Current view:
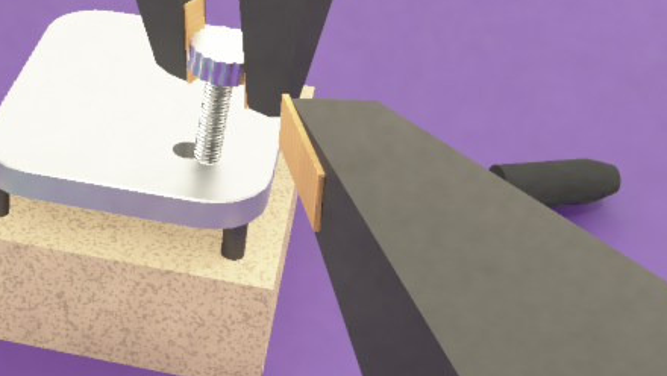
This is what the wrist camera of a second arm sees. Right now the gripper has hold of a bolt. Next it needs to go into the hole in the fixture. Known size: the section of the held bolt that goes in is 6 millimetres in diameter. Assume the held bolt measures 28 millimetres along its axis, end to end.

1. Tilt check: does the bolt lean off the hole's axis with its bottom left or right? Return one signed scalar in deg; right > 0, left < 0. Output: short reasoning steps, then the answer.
Bottom at x=206, y=157
20 mm back along its center line: x=220, y=77
If it were straight, that would be at x=215, y=74
The difference has a component of 5.7 px right
At about 4.97 px/mm, that's 5.7 / 4.97 = 1.1 mm
Its rear end leans asin(1.1 / 20) = 3° that way, so its bottom points left
Answer: -3
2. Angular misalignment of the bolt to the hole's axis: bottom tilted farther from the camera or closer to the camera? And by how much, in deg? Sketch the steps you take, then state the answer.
Bottom at x=206, y=157
20 mm back along its center line: x=220, y=77
If it were straight, that would be at x=215, y=74
The difference has a component of 1.8 px closer to the camera
At about 2.37 px/mm, that's 1.8 / 2.37 = 0.8 mm
Its rear end leans asin(0.8 / 20) = 2° that way, so its bottom points farther from the camera
Answer: farther, 2 deg
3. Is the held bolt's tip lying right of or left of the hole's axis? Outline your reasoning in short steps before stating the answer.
Bottom at x=206, y=157, hole at x=188, y=150
Gap along the axis ≈ 1.0 mm
Pushed straight in, it lands at x=206, y=161
Its miss has a component of 19.1 px right
Scale that way ≈ 4.74 px/mm
Offset = 19.1 / 4.74 = 4.0 mm
Answer: right
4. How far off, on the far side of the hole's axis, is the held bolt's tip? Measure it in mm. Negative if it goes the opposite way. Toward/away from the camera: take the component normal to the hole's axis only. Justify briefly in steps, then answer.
Bottom at x=206, y=157, hole at x=188, y=150
Gap along the axis ≈ 1.0 mm
Pushed straight in, it lands at x=206, y=161
Its miss has a component of 9.6 px closer to the camera
Scale that way ≈ 2.51 px/mm
Offset = 9.6 / 2.51 = 3.8 mm
Answer: -3.8
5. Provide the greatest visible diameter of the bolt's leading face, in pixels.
27 px
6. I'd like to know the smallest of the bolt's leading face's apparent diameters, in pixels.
15 px
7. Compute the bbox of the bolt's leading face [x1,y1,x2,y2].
[193, 149, 220, 165]
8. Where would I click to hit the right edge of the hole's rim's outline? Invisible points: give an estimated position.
x=204, y=151
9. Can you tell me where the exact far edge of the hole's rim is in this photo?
x=189, y=141
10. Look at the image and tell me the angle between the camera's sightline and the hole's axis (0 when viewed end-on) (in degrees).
58 deg
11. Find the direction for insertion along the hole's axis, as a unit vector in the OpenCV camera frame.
[-0.02, 0.86, 0.50]
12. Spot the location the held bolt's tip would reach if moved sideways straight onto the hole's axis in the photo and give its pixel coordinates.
x=188, y=146
